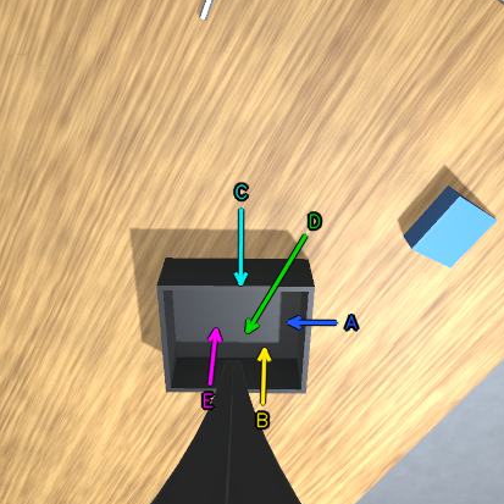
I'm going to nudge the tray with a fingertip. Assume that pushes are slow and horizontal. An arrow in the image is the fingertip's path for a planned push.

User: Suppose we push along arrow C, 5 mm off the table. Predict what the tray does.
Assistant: It slides along with almost no turn.

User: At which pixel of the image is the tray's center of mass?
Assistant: [236, 322]

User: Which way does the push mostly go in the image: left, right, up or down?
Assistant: down
